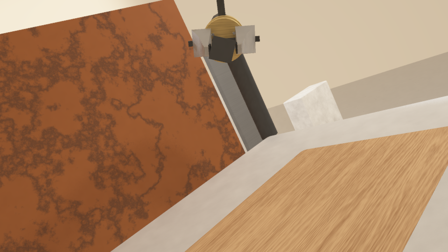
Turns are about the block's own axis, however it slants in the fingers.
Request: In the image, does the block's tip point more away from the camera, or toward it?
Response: Toward
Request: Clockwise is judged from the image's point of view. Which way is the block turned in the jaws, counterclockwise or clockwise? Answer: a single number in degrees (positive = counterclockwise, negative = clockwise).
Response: -17
